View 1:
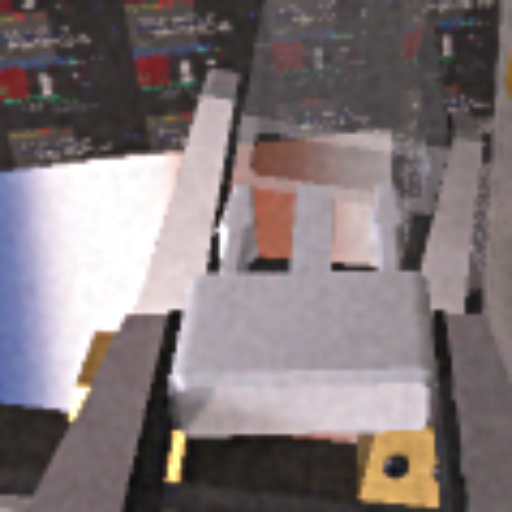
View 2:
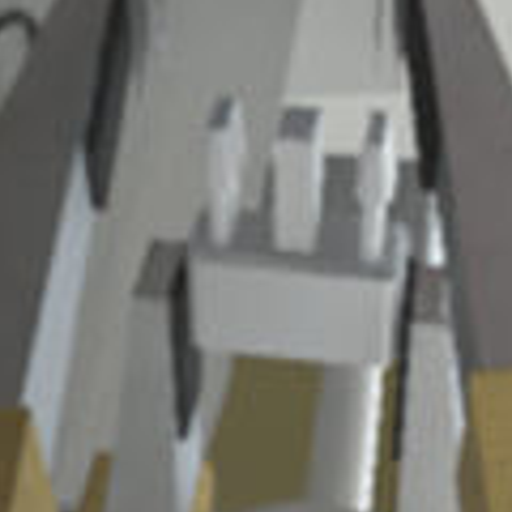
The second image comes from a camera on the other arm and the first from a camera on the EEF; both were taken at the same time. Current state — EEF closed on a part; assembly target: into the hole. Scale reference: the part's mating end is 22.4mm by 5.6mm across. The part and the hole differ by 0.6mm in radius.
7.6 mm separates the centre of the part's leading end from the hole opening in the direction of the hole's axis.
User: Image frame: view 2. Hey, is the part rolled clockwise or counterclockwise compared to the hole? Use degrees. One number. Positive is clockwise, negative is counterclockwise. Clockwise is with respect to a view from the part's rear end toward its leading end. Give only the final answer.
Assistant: -11
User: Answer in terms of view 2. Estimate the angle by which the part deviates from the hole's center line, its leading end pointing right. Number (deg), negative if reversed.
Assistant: 1
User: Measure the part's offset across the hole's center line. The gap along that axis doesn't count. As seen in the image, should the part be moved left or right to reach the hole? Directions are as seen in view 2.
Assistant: Left
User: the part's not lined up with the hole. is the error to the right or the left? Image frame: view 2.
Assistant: to the right
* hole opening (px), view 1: (340, 166)
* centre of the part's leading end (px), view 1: (315, 201)
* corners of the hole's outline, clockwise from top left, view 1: (256, 130), (432, 159), (420, 200), (248, 173)
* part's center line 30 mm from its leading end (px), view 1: (306, 369)
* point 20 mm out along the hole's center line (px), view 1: (337, 259)
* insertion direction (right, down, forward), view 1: [-0.08, -0.51, 0.86]
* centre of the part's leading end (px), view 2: (299, 120)
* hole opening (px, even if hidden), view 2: (272, 63)
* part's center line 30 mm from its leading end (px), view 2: (297, 301)
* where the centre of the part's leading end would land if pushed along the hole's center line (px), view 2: (299, 67)
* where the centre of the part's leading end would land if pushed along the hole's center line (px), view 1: (317, 168)
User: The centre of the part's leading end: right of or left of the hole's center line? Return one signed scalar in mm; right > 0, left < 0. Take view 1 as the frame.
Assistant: -3
